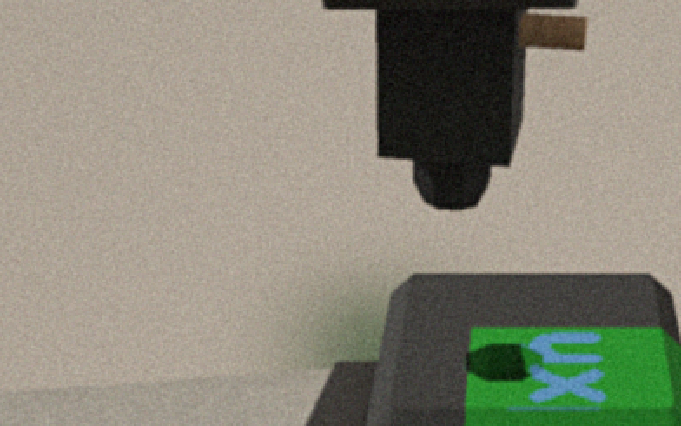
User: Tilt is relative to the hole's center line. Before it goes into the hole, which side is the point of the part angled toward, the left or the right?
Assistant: It's angled toward the left.
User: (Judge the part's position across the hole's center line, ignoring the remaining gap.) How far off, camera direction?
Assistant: 2 mm too close to the camera.
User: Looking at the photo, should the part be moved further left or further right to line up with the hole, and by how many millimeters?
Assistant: Further right, 5 mm
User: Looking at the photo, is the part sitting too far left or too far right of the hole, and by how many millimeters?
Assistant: Too far left, 5 mm
